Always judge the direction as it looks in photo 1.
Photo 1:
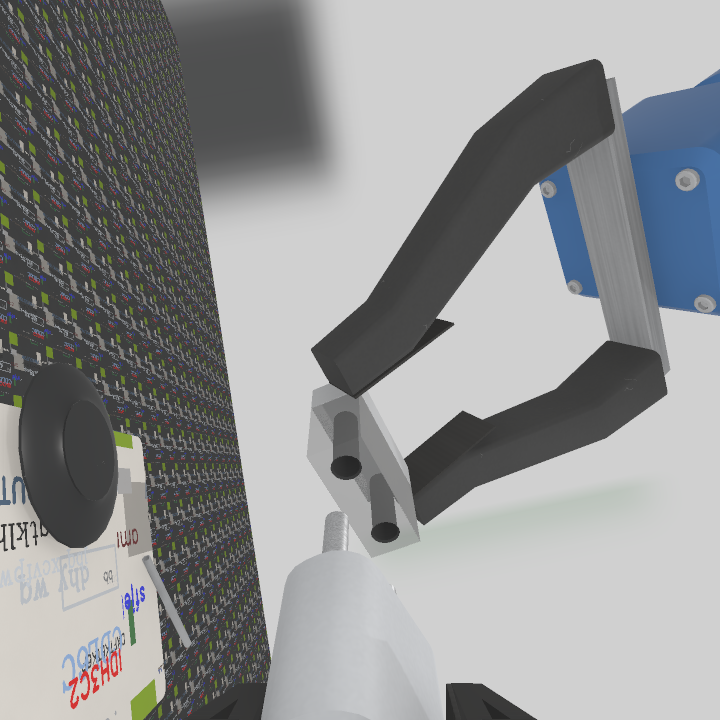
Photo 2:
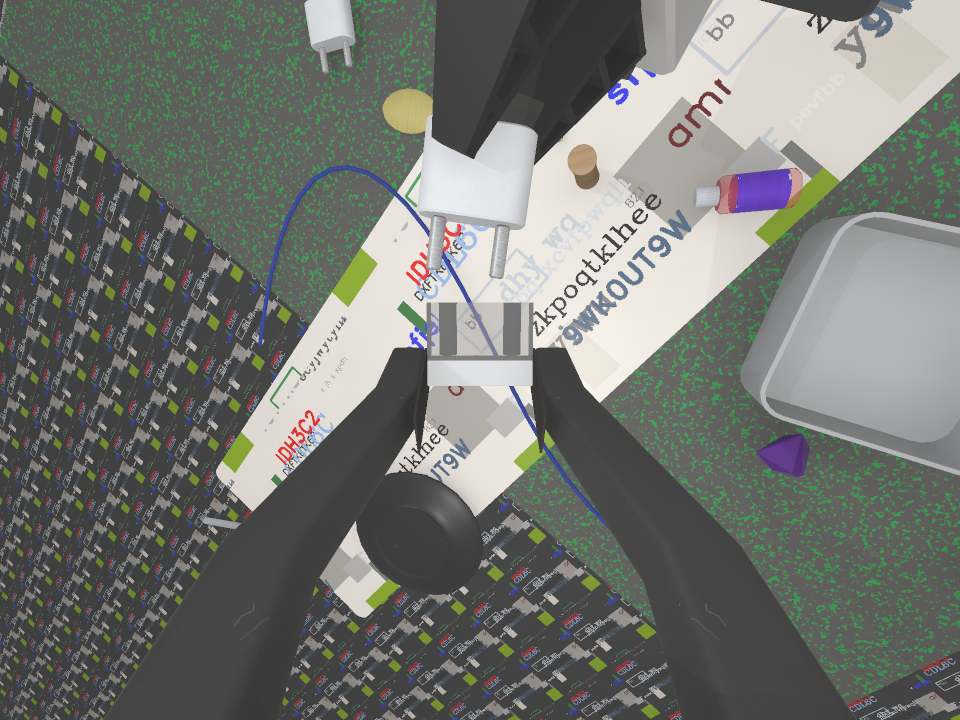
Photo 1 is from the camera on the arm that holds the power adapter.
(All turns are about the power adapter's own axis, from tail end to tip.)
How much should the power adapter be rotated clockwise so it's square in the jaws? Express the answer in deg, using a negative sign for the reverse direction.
28

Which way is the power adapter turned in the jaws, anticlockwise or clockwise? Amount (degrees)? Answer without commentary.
28° anticlockwise
